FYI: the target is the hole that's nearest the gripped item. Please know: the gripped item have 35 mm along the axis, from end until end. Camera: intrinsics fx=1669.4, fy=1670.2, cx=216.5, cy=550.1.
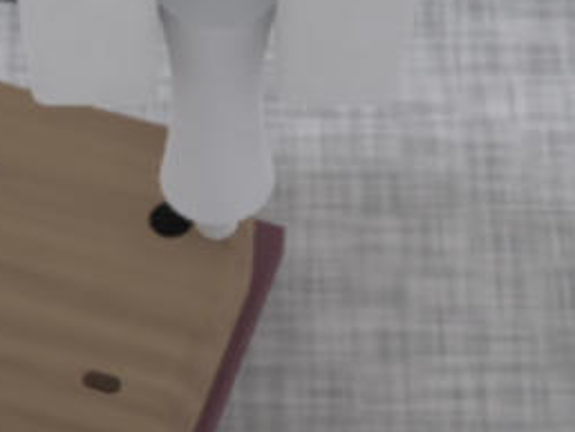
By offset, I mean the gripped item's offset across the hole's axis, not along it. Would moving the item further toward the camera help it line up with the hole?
No

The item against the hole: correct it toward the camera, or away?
away

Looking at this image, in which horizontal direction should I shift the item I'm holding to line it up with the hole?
To the left.

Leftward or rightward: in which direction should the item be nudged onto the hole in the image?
Leftward

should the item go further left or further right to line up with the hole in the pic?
further left
